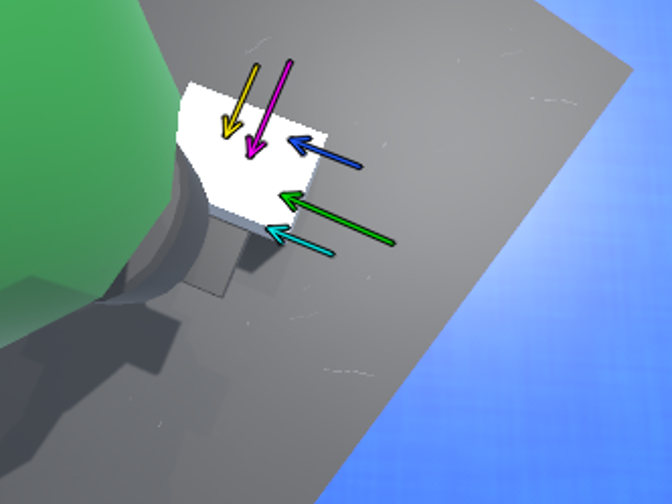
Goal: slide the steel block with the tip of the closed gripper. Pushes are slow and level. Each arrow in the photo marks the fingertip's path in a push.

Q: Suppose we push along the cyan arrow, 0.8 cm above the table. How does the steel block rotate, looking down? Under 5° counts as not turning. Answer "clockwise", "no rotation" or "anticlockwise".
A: clockwise
